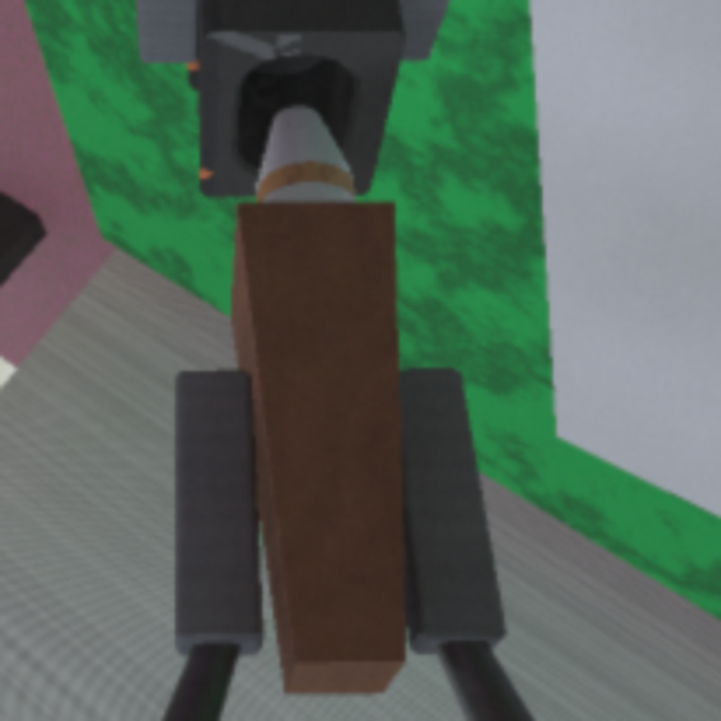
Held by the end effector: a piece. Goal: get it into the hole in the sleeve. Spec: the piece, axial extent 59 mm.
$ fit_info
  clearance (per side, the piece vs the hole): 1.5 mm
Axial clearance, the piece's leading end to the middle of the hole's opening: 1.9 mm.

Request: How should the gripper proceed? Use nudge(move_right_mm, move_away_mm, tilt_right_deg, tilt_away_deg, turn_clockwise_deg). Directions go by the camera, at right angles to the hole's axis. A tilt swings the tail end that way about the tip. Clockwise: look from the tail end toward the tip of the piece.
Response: nudge(0.0, 0.0, 0, 0, 0)
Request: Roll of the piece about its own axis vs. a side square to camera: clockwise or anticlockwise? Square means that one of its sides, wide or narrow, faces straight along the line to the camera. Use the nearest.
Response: clockwise
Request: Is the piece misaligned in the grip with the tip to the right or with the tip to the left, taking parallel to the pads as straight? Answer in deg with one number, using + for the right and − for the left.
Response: 0
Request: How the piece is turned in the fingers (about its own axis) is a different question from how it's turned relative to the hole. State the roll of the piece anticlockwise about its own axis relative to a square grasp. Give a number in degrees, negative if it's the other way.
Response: 0
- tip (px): (295, 134)
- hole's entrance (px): (294, 122)
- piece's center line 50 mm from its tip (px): (332, 570)
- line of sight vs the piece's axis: 55°
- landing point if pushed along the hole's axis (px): (294, 122)
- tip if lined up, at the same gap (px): (295, 134)
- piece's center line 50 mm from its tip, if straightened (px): (332, 570)
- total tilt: 0°
